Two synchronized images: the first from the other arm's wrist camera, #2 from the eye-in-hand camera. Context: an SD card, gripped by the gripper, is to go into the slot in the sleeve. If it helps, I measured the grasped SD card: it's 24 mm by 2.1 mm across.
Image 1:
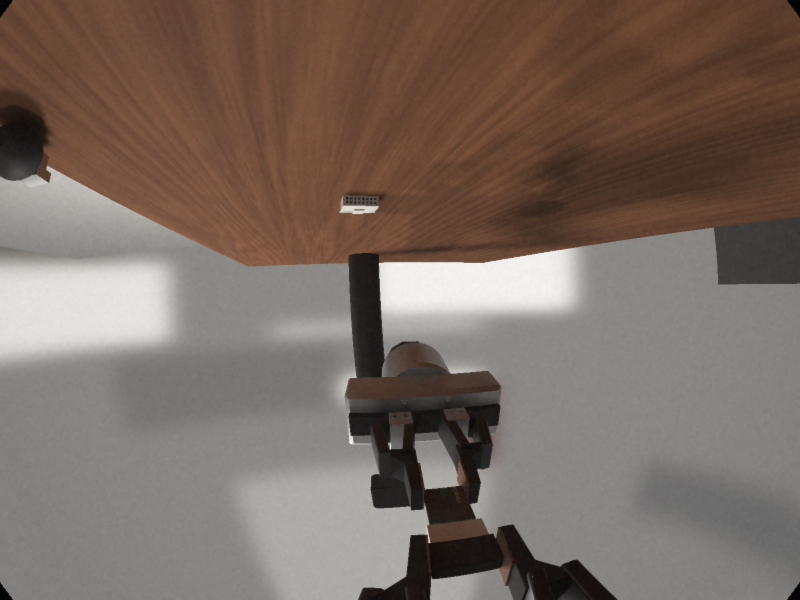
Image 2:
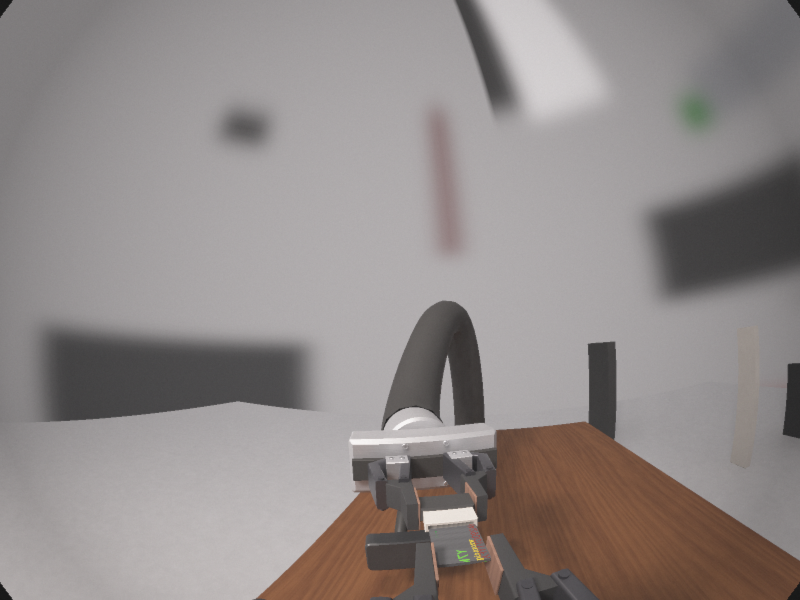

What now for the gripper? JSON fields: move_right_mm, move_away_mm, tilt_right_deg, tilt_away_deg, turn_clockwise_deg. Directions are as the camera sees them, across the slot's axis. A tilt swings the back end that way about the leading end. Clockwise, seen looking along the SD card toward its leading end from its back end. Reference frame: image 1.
{"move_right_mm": 0.1, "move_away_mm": -0.1, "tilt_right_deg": 0, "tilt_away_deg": 0, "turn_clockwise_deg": 0}

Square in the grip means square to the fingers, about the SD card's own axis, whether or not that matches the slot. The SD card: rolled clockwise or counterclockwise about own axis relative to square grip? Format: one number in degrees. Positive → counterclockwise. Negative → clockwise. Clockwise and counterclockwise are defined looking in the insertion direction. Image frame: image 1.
0

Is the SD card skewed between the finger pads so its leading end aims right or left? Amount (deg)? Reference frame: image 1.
0°
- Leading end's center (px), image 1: (452, 522)
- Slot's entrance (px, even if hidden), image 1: (454, 525)
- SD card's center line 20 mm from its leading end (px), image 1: (446, 500)
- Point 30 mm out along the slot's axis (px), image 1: (443, 493)
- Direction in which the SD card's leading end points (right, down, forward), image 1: [0.05, 0.01, -1.00]
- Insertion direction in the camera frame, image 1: [0.05, 0.01, -1.00]
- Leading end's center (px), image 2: (452, 528)
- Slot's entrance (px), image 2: (451, 525)
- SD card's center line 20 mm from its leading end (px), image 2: (459, 548)
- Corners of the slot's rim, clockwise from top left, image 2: (428, 525), (474, 521), (474, 525), (428, 529)
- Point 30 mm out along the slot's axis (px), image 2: (461, 557)
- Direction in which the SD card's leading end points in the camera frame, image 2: [-0.01, 0.18, 0.98]
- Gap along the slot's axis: 3 mm
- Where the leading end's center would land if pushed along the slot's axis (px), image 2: (451, 525)
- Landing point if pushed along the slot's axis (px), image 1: (454, 525)
